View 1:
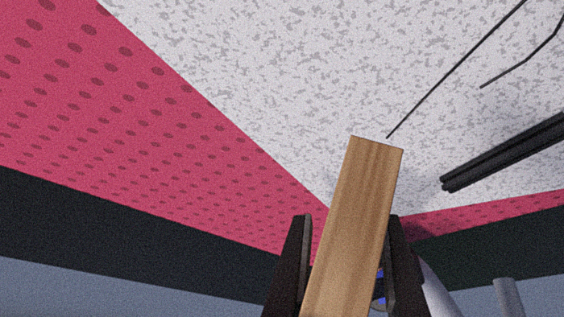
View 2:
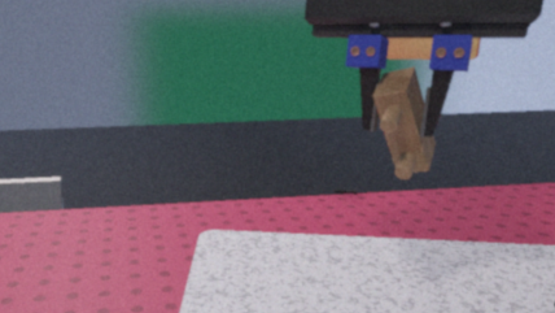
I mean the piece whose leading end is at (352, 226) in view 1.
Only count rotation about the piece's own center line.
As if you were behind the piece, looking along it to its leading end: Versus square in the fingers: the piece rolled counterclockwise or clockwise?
Clockwise
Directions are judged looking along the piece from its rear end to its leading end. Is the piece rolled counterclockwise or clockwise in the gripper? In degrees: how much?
16° clockwise
